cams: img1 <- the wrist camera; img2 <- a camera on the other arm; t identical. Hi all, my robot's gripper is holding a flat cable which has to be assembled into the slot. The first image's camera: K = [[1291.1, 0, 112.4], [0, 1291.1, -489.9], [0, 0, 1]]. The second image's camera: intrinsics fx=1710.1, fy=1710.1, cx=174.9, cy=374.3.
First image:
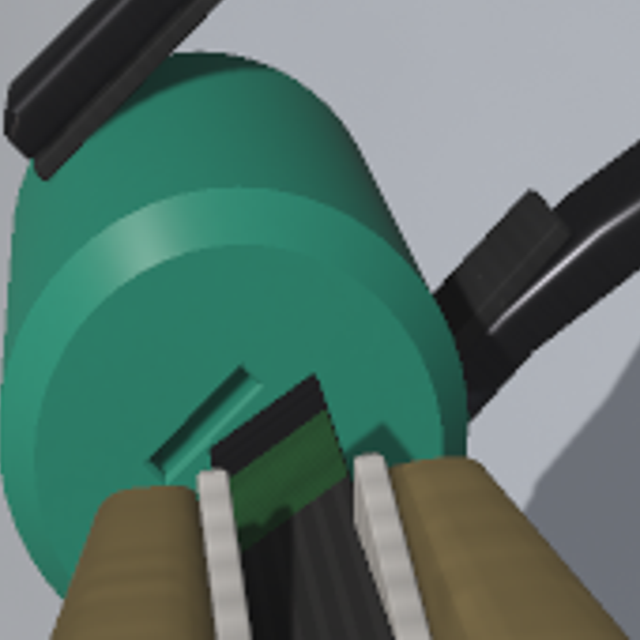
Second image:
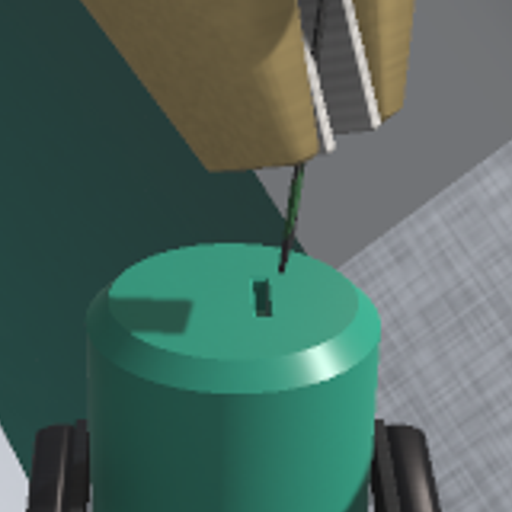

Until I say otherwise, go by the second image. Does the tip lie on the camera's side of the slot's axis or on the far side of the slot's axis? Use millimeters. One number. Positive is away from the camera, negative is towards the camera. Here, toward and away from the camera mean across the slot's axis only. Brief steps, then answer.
The second image: tip at [286, 255], slot at [261, 296]
The first image: tip at [264, 414], slot at [204, 424]
Let g be the gap along the axis, d the offset away from the second image's camera, and s the offset to the right in the second image
s ≈ 2.5 mm
In the second image it looks 4.2 mm out along the axis: 0.89 g + 0.46 d = 4.2
In the first image it looks 3.6 mm across the axis (right is positive): -0.86 d - 0.51 s = 3.6
Solving: g = 7.6 mm, d = -5.7 mm
So: -5.7
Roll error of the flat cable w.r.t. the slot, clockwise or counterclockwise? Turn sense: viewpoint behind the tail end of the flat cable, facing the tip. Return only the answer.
clockwise
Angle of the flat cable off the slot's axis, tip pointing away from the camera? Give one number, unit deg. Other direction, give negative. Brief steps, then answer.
If it were straight, the flat cable would be seen about 64° from end-on
It's seen about 61° from end-on
Its tail end leans 64 - 61 = 3° towards the camera, so its tip points away from the camera
So: 3
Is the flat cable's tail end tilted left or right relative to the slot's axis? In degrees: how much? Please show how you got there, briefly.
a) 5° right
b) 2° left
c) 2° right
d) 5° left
Tip at [286, 255]
20 mm back along its center line: [312, 73]
If it were straight, that would be at [292, 67]
The difference has a component of 20.0 px right
At about 10.49 px/mm, that's 20.0 / 10.49 = 1.9 mm
Its tail end leans asin(1.9 / 20) = 5° that way, so its tip points left
So: a
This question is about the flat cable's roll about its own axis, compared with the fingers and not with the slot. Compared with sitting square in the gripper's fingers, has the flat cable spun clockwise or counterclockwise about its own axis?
counterclockwise
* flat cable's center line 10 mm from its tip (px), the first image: [289, 521]
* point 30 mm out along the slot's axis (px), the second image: [268, 25]
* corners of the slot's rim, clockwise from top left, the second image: [252, 278], [266, 278], [269, 315], [255, 315]
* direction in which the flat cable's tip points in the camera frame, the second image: [-0.09, 0.83, 0.55]
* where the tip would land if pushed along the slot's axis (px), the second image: [283, 322]
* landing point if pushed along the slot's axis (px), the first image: [245, 336]
